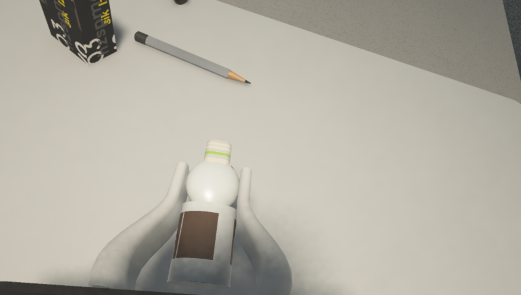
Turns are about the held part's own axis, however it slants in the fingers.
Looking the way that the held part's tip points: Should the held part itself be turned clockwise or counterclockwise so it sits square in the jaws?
counterclockwise

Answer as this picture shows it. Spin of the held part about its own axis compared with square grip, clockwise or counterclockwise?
clockwise

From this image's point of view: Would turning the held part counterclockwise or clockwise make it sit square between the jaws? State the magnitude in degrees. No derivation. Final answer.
counterclockwise, 9 deg

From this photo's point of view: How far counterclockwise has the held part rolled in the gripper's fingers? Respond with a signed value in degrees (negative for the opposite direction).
-9

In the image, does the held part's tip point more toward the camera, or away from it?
away
